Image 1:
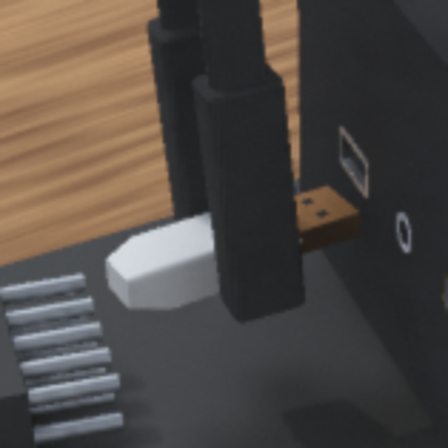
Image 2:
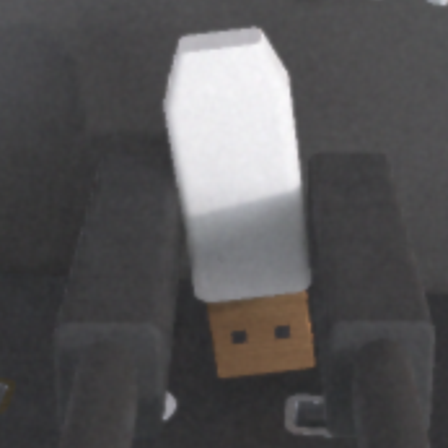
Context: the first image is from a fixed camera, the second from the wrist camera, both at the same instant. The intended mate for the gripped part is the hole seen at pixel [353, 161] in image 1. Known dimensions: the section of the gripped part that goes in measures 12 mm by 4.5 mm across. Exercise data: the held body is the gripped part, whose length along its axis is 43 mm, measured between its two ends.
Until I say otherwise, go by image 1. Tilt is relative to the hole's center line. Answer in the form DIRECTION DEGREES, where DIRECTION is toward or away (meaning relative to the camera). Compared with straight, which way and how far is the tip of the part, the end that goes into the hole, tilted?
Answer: away 7

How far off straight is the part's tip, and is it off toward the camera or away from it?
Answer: 7°, away from the camera

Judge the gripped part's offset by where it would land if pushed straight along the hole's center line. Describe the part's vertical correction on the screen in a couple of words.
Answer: Move it up

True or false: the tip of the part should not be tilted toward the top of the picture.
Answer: True

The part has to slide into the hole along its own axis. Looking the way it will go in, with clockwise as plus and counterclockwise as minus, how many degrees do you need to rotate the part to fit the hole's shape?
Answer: +4°

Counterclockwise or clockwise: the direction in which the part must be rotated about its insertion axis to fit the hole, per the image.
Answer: clockwise

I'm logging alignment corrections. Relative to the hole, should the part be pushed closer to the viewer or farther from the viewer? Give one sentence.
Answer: It should be pushed farther from the viewer.

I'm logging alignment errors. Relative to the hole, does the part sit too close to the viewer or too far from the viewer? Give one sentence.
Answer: It sits too close to the viewer.
